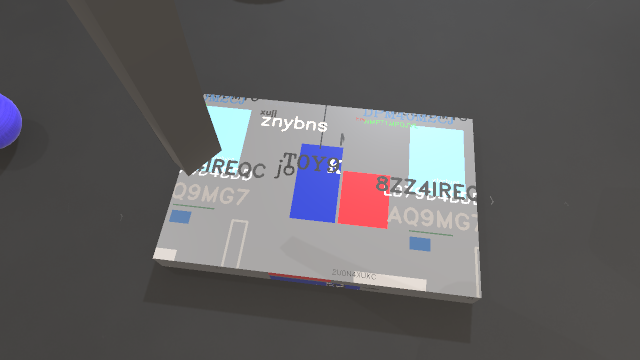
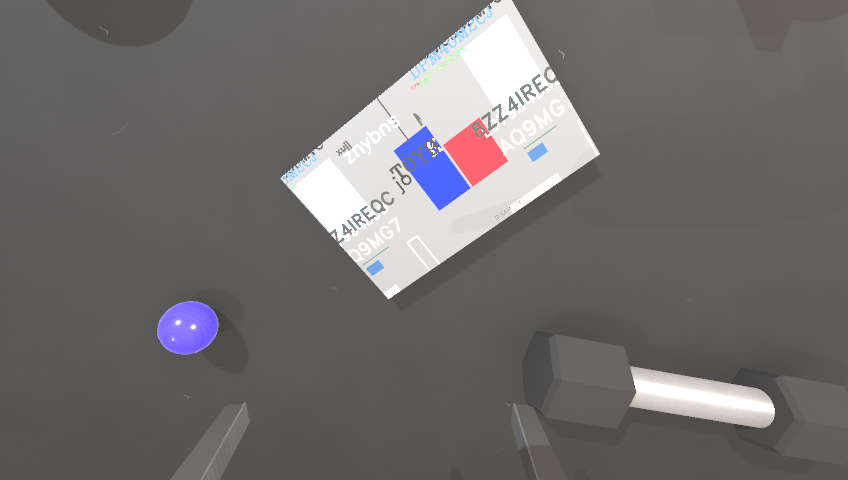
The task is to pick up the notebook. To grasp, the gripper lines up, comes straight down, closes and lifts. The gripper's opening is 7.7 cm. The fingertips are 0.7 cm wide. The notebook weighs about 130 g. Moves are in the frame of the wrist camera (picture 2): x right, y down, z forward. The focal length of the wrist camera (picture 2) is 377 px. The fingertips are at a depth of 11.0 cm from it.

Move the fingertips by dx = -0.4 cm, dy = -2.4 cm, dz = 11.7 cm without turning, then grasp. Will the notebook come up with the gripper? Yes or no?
No

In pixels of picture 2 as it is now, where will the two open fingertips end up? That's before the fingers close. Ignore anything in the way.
(332, 283) and (460, 284)
